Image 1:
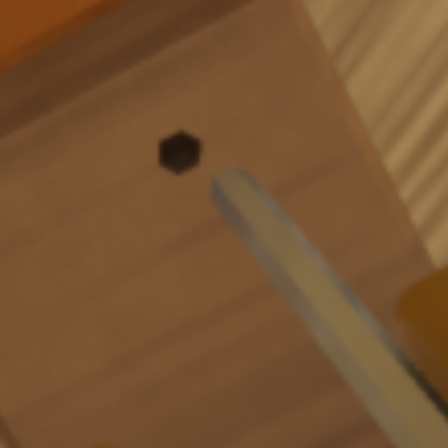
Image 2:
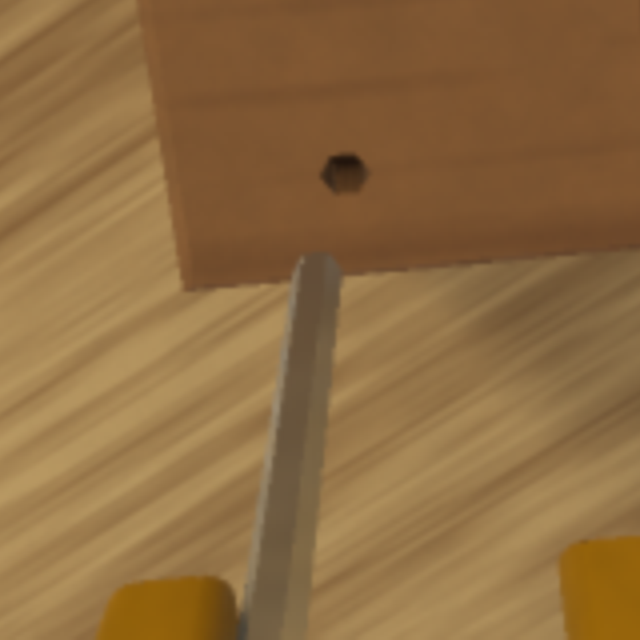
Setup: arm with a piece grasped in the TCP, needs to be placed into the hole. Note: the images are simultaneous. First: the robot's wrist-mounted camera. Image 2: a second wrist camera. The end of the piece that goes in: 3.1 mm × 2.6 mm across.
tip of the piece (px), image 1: (230, 186)
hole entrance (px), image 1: (179, 152)
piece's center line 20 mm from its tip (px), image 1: (335, 316)
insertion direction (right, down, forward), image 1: [0.00, -0.31, 0.95]
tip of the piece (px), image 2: (317, 271)
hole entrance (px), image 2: (345, 174)
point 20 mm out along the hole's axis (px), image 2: (332, 367)
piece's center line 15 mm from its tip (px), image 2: (297, 431)
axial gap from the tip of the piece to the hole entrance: 10.2 mm
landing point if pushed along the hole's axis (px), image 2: (325, 181)
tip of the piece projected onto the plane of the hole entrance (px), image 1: (194, 139)
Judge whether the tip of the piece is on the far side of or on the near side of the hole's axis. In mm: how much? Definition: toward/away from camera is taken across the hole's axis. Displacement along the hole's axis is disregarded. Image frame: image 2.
0.6 mm to the far side
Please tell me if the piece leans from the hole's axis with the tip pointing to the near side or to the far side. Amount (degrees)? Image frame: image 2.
2 degrees to the far side
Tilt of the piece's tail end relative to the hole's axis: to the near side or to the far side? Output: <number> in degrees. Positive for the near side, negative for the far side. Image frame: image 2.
2
